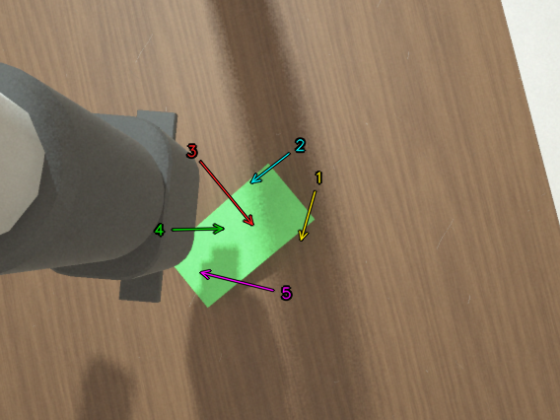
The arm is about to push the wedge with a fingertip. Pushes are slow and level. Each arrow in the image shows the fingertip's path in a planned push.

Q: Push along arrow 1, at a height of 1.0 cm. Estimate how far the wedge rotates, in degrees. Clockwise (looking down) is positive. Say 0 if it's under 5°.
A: 26
